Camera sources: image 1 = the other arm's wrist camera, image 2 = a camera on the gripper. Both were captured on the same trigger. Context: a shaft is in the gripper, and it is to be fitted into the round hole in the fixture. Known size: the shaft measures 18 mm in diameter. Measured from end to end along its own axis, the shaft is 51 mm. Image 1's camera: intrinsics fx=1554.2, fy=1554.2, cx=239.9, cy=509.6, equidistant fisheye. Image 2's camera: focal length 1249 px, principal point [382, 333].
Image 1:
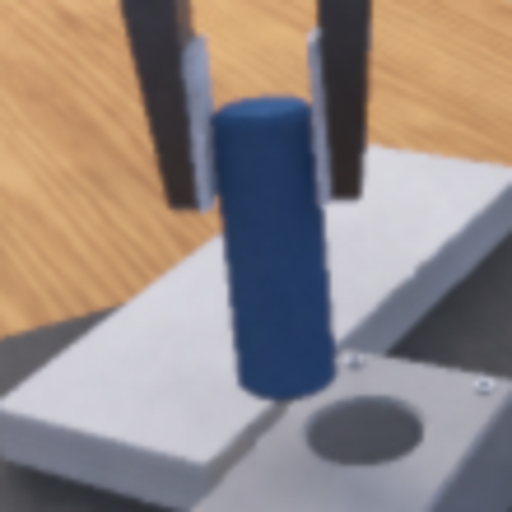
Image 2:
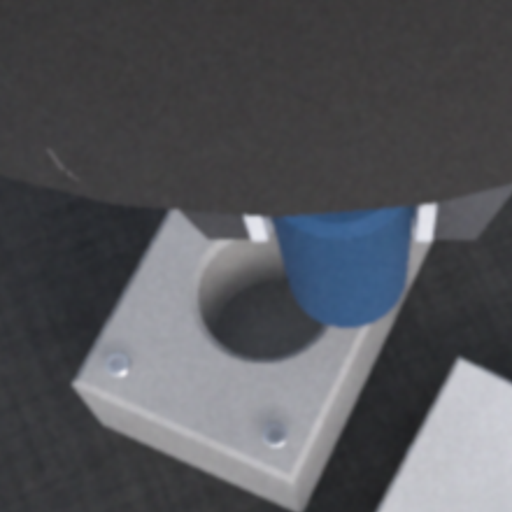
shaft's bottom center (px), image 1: [287, 384]
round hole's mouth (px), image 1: [365, 429]
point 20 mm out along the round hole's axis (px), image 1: [357, 333]
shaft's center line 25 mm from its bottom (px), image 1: [275, 252]
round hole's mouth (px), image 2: [264, 292]
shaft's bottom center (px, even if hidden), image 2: [347, 272]
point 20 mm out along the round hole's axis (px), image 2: [253, 242]
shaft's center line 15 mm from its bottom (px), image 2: [345, 245]
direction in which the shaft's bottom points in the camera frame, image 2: [-0.01, 0.20, 0.98]
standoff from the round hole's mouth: 9.9 mm
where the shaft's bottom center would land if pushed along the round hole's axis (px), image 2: [348, 295]
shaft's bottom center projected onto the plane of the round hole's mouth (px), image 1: [292, 430]
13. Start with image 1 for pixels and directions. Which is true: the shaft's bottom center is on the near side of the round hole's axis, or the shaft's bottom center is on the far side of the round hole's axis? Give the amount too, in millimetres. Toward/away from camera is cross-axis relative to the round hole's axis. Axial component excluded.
1.8 mm to the far side
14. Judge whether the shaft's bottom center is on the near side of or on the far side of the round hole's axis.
far side
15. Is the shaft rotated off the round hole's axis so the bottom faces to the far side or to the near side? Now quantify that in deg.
7.5° to the near side
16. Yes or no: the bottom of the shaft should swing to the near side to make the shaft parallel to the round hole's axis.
no
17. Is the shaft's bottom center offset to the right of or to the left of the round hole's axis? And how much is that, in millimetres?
13.2 mm left
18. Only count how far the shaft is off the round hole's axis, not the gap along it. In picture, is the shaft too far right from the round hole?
No
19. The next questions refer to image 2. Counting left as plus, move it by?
13.1 mm
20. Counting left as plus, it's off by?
-13.1 mm
